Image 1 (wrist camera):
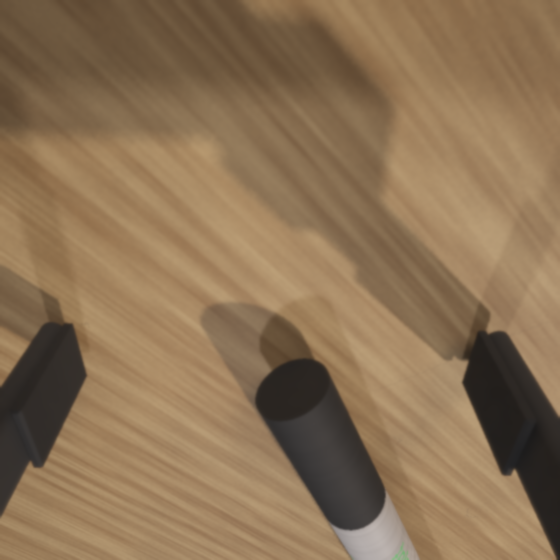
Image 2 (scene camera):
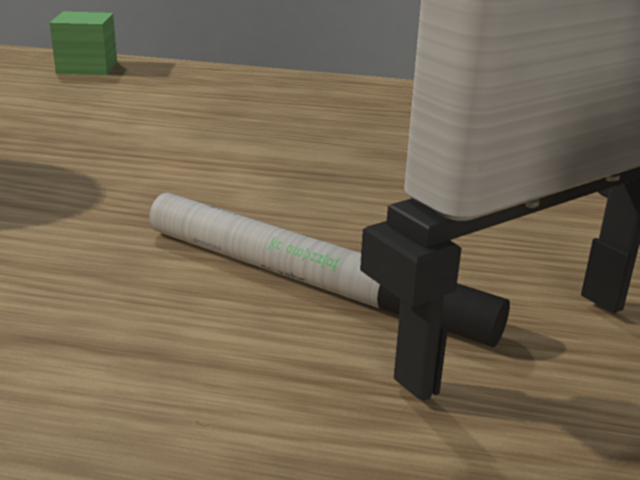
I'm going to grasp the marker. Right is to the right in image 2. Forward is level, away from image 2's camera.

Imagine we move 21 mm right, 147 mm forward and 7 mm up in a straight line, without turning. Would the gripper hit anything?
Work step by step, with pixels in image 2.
Path of the gripper's tip: (517, 340) to (495, 152)
Height above the table: 3 mm to 10 mm
After 27 mm, a finger hits the marker at (412, 308).
Answer: Yes
